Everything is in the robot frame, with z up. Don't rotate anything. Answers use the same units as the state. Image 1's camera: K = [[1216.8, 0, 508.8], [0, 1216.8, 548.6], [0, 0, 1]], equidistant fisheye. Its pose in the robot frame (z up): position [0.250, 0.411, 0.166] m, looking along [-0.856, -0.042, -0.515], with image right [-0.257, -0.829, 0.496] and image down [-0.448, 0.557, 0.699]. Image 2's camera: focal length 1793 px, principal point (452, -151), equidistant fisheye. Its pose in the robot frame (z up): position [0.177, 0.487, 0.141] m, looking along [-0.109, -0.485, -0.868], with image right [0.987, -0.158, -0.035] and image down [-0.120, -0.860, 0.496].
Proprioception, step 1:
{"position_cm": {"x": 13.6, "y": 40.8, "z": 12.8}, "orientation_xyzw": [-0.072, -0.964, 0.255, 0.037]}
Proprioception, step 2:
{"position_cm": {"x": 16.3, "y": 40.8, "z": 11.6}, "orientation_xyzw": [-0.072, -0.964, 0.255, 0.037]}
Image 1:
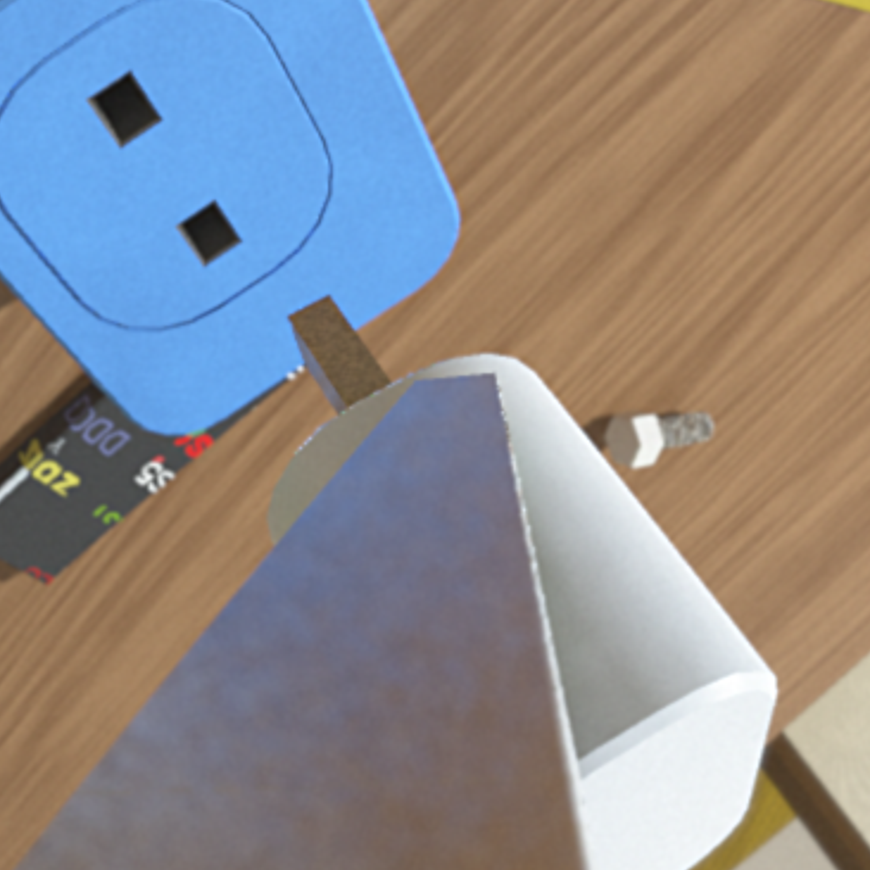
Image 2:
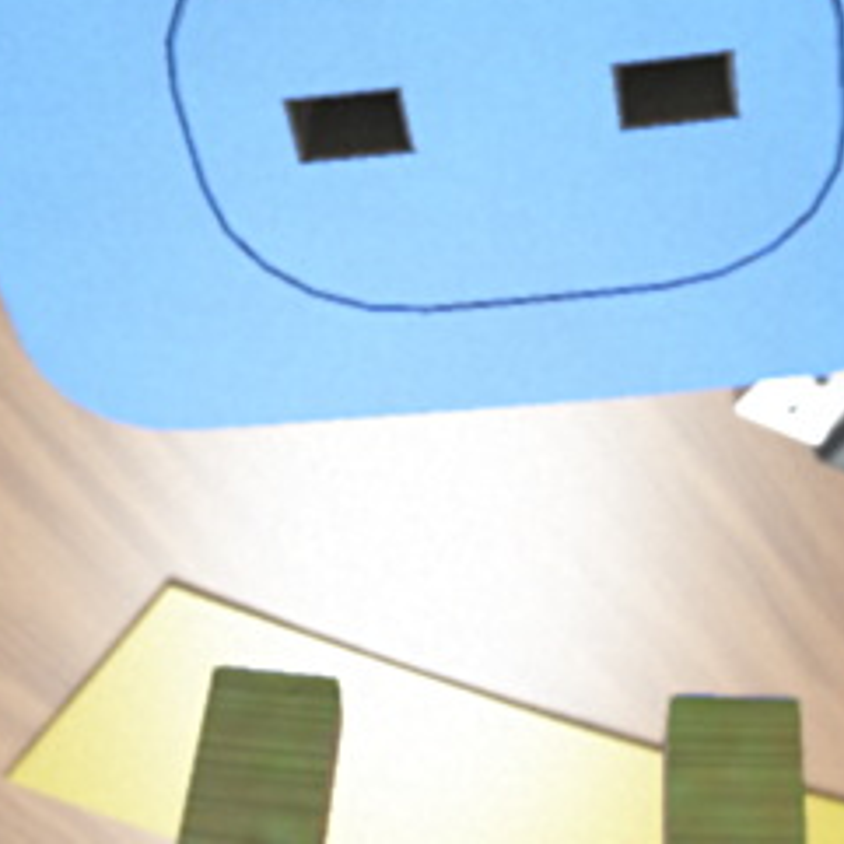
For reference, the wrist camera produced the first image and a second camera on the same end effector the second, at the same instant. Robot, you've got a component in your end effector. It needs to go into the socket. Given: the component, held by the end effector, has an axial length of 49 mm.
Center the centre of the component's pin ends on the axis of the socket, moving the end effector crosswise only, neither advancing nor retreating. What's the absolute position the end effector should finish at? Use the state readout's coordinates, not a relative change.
{"x": 16.3, "y": 41.0, "z": 11.6}

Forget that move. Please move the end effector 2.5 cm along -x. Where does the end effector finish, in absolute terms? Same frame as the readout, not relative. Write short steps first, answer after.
Now at {"x": 16.3, "y": 40.8, "z": 11.6}
Move by {"x": -2.5, "y": 0.0, "z": 0.0}
x: 16.3 - 2.5 = 13.8
y: 40.8 + 0.0 = 40.8
z: 11.6 + 0.0 = 11.6
=> {"x": 13.8, "y": 40.8, "z": 11.6}

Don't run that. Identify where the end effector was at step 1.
{"x": 13.6, "y": 40.8, "z": 12.8}
